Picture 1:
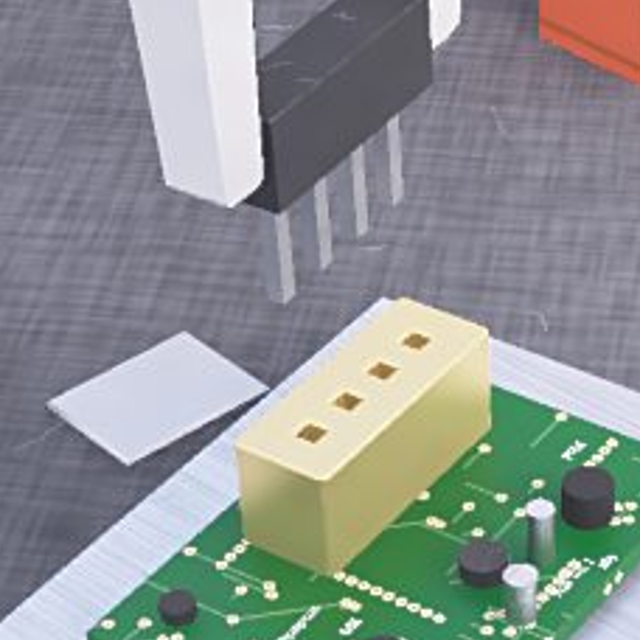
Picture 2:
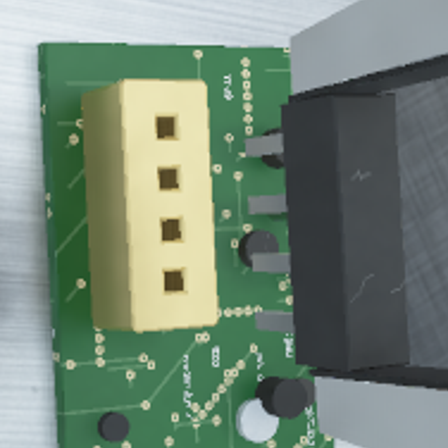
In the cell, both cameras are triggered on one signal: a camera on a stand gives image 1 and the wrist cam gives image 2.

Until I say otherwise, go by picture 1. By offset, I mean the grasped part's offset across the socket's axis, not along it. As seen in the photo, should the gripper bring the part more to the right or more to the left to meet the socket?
It should bring it more to the right.
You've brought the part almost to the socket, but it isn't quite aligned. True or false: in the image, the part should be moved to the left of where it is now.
False
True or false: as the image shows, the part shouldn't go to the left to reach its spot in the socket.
True
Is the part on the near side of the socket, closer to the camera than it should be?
Yes
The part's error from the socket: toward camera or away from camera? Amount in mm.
Toward camera, 5 mm.
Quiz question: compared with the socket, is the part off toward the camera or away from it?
Toward it
